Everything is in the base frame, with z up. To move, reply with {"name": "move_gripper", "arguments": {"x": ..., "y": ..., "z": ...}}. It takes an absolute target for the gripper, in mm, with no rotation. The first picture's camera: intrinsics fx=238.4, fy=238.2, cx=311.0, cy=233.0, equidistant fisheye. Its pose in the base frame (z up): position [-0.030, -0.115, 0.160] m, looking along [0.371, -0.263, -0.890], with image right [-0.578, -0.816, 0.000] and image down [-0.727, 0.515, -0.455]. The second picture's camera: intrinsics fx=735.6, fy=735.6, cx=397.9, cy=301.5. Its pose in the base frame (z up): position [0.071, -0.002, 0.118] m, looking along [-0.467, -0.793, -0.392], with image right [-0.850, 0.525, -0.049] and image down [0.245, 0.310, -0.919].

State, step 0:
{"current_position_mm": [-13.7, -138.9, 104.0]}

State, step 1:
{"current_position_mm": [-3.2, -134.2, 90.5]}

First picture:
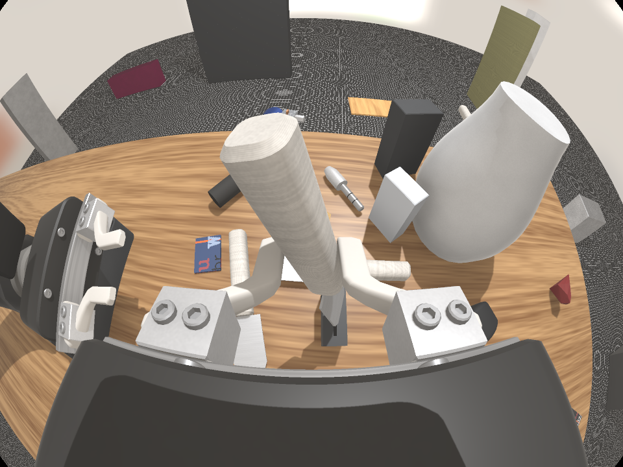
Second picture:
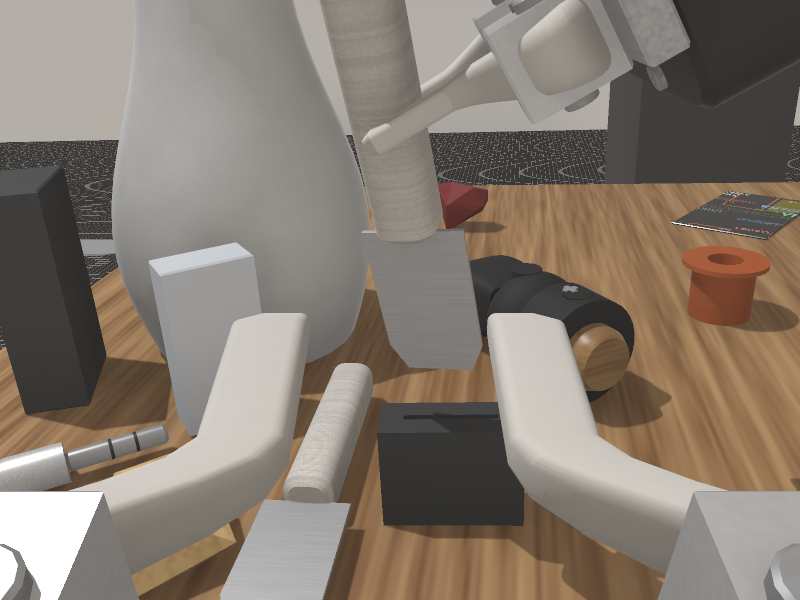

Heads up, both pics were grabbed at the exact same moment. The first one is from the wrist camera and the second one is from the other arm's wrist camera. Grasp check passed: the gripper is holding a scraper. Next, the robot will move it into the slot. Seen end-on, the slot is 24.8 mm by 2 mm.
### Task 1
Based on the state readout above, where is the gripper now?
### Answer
[-3.2, -134.2, 90.5]

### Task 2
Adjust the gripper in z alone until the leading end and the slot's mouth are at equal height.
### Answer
{"name": "move_gripper", "arguments": {"x": -3.2, "y": -134.2, "z": 77.2}}

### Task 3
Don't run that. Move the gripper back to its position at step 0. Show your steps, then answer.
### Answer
Now at [-3.2, -134.2, 90.5]
Move by [-10.5, -4.7, 13.5]
x: -3.2 - 10.5 = -13.7
y: -134.2 - 4.7 = -138.9
z: 90.5 + 13.5 = 104.0
=> {"name": "move_gripper", "arguments": {"x": -13.7, "y": -138.9, "z": 104.0}}
